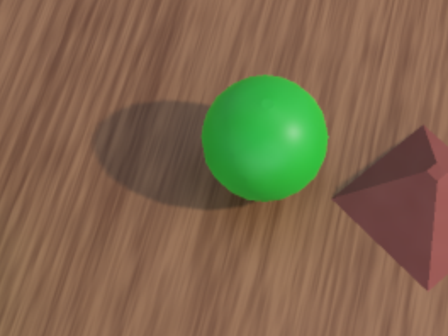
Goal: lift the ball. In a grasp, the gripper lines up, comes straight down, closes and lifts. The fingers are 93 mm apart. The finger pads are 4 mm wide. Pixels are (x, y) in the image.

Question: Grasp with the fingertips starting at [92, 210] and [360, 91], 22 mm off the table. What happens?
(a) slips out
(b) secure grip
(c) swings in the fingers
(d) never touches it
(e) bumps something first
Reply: b
